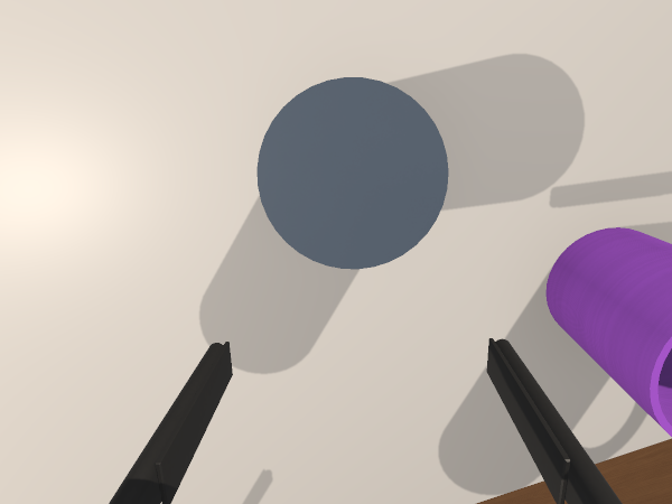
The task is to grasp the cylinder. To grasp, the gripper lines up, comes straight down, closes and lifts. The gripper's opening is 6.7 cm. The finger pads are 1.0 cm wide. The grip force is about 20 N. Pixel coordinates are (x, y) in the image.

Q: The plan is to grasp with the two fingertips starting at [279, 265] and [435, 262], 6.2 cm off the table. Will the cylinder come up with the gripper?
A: No.
